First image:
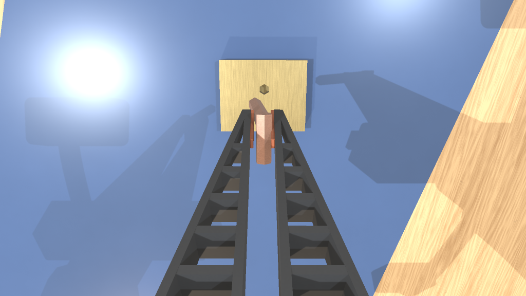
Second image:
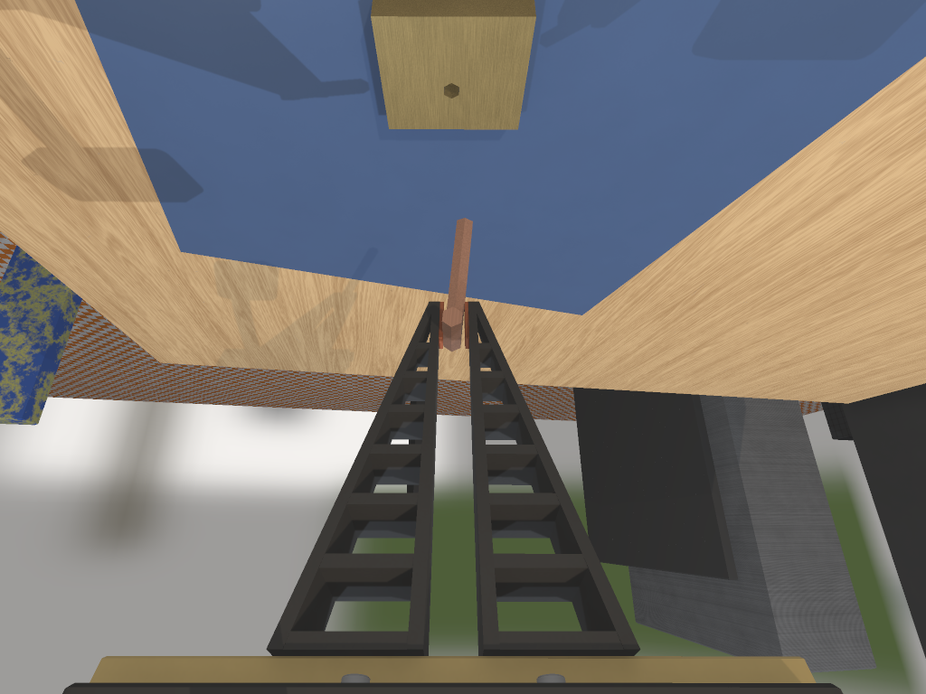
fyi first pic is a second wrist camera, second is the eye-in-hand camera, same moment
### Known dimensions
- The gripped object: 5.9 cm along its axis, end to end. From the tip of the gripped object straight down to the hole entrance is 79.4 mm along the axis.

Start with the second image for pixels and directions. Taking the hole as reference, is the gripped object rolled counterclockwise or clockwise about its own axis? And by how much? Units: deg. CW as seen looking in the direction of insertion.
0°
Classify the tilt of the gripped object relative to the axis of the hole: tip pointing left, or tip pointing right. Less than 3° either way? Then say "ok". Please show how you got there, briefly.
Tip at (464, 222)
50 mm back along its center line: (453, 327)
If it were straight, that would be at (465, 328)
The difference has a component of 12.2 px left
At about 2.56 px/mm, that's 12.2 / 2.56 = 4.8 mm
Its tail end leans asin(4.8 / 50) = 6° that way, so its tip points right
=> right
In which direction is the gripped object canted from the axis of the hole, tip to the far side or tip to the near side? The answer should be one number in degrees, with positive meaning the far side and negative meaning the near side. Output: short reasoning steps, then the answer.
Tip at (464, 222)
50 mm back along its center line: (453, 327)
If it were straight, that would be at (465, 328)
The difference has a component of 0.1 px to the near side
At about 1.07 px/mm, that's 0.1 / 1.07 = 0.1 mm
Its tail end leans asin(0.1 / 50) = 0° that way
=> 0
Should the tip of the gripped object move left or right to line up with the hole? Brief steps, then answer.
Tip at (464, 222), hole at (451, 90)
Gap along the axis ≈ 79.4 mm
Pushed straight in, it lands at (463, 91)
Its miss has a component of 12.1 px right
Scale that way ≈ 2.01 px/mm
Offset = 12.1 / 2.01 = 6.0 mm
=> left
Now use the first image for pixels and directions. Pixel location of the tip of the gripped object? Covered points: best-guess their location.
(254, 103)
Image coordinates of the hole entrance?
(264, 89)
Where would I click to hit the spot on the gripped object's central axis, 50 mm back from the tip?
(262, 120)
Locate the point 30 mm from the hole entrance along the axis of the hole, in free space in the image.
(264, 94)
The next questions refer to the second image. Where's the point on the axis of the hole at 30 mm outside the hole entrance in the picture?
(451, 136)
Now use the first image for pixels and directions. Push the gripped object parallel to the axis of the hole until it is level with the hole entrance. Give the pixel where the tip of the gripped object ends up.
(256, 88)
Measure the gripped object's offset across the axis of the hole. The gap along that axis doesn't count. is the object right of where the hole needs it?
no
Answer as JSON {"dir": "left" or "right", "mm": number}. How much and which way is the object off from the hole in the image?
{"dir": "left", "mm": 6.0}
